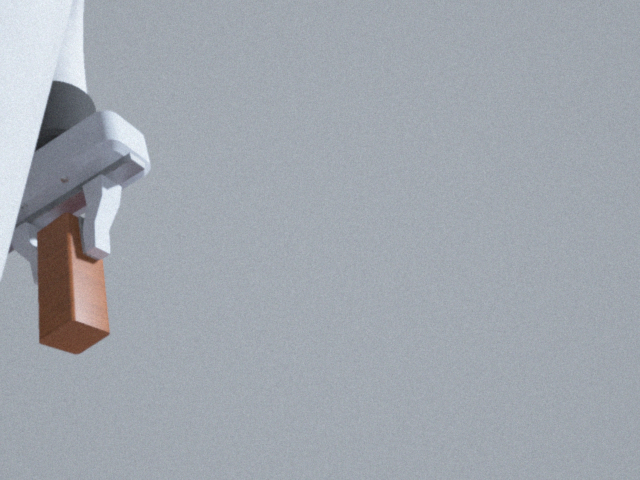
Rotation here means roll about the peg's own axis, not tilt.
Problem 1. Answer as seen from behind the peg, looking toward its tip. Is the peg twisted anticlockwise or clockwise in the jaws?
Clockwise

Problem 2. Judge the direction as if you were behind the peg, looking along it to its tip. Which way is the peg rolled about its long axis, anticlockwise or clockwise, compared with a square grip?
Clockwise

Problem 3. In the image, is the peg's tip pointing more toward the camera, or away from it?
Toward
